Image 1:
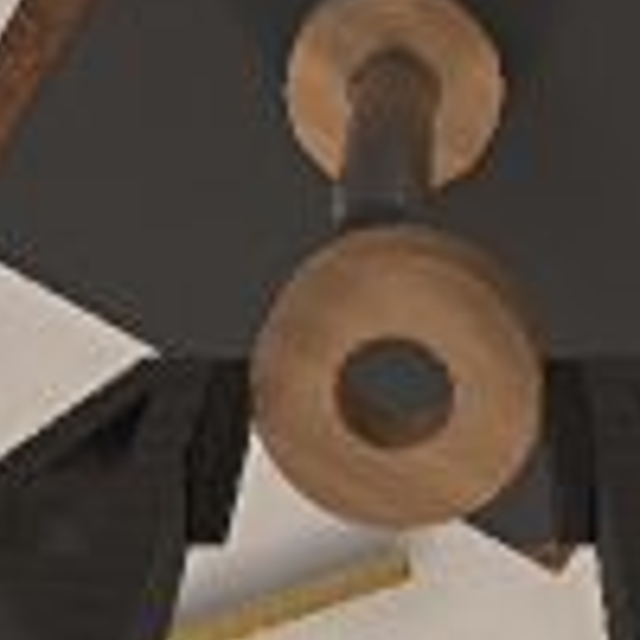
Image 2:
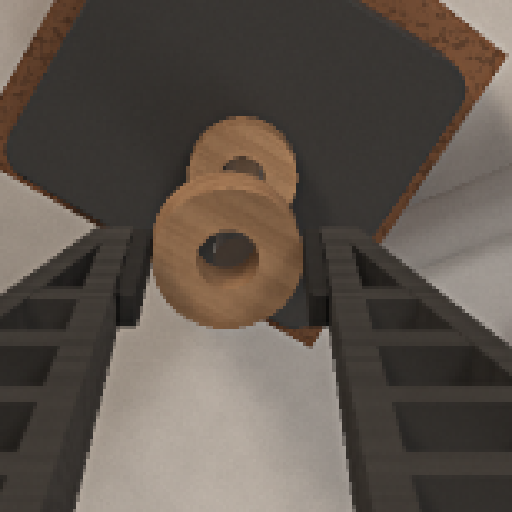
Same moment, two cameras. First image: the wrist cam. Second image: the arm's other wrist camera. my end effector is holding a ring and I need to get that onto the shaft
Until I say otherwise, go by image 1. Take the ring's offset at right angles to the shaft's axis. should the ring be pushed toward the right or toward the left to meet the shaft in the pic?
toward the left
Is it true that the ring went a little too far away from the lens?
Yes
